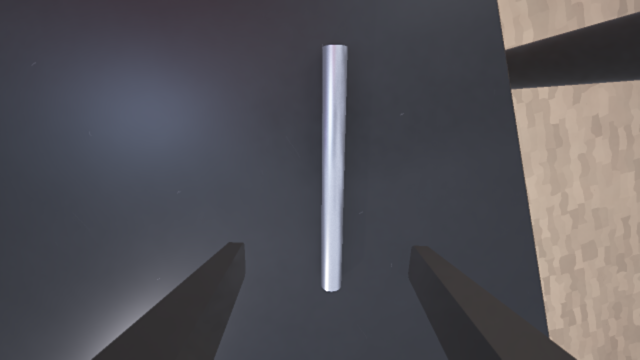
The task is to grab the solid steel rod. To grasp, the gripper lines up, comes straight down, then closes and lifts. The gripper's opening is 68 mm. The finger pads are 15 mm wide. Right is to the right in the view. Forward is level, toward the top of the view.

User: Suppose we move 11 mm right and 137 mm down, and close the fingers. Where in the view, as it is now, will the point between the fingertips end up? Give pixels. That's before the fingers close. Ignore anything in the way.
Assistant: (333, 175)

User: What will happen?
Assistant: It's held firmly, and lifts cleanly.

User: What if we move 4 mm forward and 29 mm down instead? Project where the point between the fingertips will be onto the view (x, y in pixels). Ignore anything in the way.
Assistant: (325, 221)

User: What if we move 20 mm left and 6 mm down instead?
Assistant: (281, 252)

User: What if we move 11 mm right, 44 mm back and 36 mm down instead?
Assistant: (343, 292)

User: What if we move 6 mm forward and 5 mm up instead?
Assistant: (328, 251)
